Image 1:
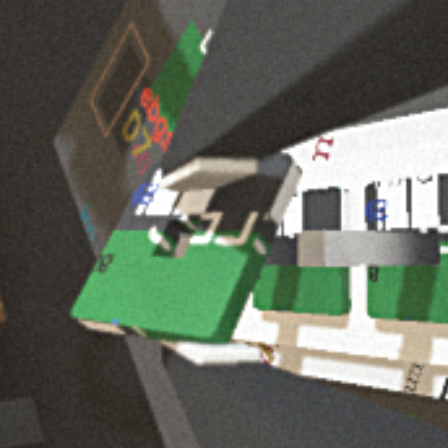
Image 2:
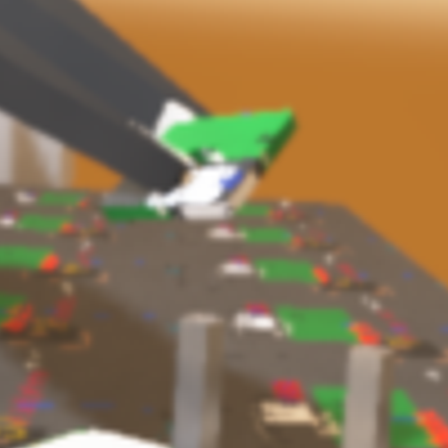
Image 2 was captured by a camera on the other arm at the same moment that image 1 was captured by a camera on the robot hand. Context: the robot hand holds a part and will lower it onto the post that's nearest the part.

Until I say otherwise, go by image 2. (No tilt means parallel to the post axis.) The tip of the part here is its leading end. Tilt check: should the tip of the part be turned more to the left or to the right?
left
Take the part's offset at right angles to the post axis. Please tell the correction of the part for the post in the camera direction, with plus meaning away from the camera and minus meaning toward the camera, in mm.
-2 mm
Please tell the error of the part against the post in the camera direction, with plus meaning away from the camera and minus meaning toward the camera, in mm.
+2 mm
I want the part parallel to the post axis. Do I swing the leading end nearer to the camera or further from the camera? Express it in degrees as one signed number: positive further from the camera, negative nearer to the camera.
-24.1
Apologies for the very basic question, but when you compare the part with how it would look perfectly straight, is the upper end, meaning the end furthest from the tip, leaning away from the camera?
No
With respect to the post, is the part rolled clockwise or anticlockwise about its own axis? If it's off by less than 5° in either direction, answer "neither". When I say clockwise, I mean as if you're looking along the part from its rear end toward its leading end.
neither
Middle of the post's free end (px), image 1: (311, 248)
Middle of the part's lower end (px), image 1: (189, 251)
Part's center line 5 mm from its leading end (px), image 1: (175, 238)
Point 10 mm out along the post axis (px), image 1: (280, 248)
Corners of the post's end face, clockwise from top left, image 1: (297, 231), (324, 229), (324, 266), (298, 266)
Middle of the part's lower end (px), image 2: (204, 173)
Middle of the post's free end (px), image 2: (202, 318)
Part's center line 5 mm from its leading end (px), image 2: (197, 157)
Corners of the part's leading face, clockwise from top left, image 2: (179, 136), (301, 125), (233, 216), (105, 222)
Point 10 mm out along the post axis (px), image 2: (205, 281)
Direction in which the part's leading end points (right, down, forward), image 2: [0.34, 0.80, 0.50]
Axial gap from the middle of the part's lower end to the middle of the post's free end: 38 mm
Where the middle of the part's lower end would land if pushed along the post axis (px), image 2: (195, 316)
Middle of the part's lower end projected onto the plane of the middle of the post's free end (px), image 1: (319, 251)
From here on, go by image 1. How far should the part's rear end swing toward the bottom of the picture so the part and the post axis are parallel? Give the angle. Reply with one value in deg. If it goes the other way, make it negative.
33.1
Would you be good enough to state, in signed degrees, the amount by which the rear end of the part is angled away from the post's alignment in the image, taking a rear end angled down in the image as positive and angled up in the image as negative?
-33.1°
